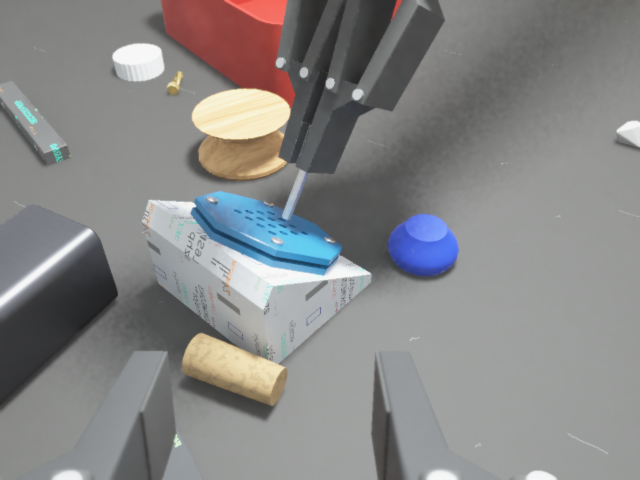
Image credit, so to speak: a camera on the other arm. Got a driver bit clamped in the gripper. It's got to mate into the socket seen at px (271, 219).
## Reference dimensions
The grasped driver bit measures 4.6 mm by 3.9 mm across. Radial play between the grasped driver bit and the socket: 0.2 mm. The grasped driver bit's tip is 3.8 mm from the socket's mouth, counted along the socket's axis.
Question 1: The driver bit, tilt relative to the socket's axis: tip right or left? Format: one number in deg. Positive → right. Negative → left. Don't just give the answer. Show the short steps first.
Tip at (285, 218)
20 mm back along its center line: (300, 181)
If it were straight, that would be at (300, 181)
The difference has a component of 0.2 px left
At about 2.06 px/mm, that's 0.2 / 2.06 = 0.1 mm
Its rear end leans asin(0.1 / 20) = 0° that way
Final answer: 0

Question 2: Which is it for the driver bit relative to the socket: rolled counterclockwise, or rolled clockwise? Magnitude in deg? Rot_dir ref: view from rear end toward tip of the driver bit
Unclear from this view: somewhere between 15° clockwise and 36° counterclockwise. I'd look again from closer, or from another side.

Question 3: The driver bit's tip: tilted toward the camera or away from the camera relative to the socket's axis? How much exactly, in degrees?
0°
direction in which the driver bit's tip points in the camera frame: [-0.36, 0.89, 0.27]
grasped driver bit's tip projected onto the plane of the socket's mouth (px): (283, 225)
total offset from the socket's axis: 7.4 mm
